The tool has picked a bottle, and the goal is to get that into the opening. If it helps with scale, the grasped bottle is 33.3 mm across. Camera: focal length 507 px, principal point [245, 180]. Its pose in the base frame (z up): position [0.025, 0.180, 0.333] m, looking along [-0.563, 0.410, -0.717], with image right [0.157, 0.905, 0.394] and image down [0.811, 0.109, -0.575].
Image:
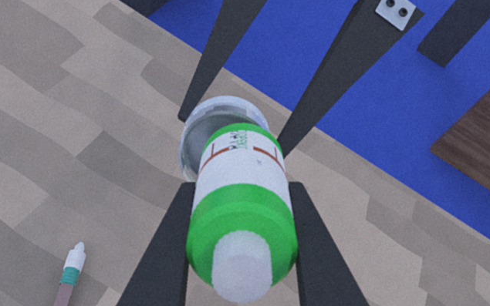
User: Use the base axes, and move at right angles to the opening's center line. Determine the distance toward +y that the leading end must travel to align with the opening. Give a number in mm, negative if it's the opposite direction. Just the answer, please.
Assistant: -6.6

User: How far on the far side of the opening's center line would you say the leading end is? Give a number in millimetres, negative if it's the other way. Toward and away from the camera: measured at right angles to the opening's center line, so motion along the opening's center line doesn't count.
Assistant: 0.2

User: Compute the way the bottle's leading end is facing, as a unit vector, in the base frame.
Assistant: [-0.87, 0.31, -0.38]

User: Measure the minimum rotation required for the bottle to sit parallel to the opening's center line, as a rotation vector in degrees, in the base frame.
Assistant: [0, -2, -1]

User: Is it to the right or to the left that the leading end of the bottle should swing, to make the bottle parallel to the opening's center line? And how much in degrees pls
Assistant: 0 degrees

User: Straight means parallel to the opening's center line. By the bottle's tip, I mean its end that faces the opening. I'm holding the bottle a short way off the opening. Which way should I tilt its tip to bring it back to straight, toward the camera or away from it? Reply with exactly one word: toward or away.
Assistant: away

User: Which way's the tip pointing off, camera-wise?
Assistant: Toward the camera.

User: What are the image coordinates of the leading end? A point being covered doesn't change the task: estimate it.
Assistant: [242, 159]

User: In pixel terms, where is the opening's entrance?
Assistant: [225, 156]

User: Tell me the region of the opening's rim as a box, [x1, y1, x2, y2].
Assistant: [183, 116, 266, 193]

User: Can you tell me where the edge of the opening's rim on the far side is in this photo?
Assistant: [223, 193]

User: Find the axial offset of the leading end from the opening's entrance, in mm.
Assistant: 1.6 mm

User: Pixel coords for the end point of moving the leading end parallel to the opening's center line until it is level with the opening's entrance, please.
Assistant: [242, 157]

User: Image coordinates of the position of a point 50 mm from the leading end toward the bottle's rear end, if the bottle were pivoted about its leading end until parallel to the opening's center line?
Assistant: [242, 217]
